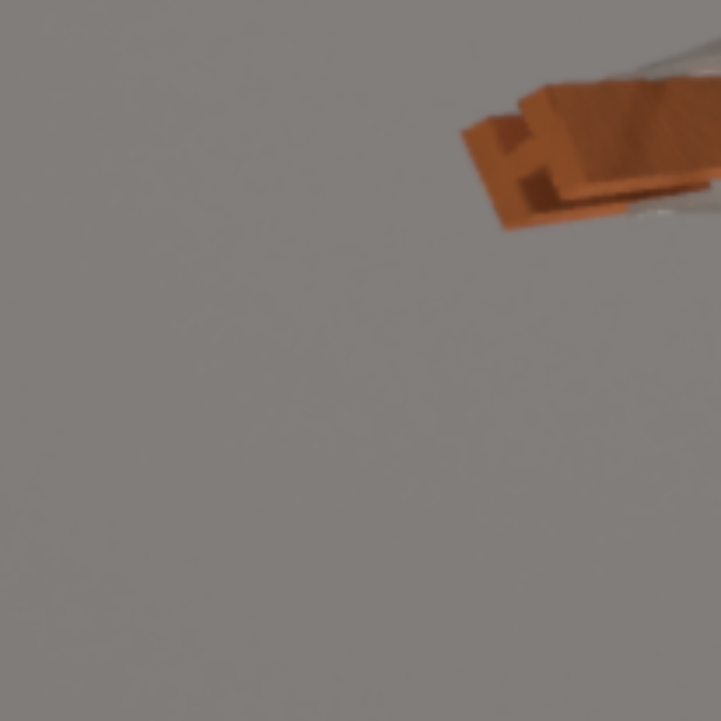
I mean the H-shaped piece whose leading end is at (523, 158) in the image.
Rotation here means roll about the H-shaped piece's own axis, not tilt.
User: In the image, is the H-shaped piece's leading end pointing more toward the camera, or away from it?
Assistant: toward

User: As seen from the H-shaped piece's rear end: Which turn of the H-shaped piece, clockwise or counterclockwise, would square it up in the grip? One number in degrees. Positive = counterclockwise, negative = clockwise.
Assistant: 16
